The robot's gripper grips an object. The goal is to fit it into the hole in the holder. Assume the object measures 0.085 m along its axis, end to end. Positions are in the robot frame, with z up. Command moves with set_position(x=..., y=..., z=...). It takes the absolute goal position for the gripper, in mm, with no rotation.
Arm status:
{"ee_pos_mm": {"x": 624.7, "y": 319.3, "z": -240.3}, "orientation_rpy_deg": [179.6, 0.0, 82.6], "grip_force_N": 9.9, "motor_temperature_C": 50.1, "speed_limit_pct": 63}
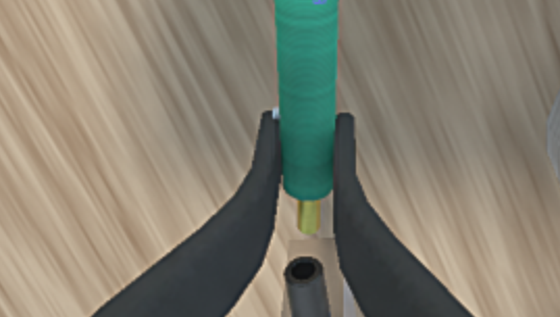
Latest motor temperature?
50.1 C
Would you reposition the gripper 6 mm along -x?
set_position(x=618.7, y=319.3, z=-240.3)
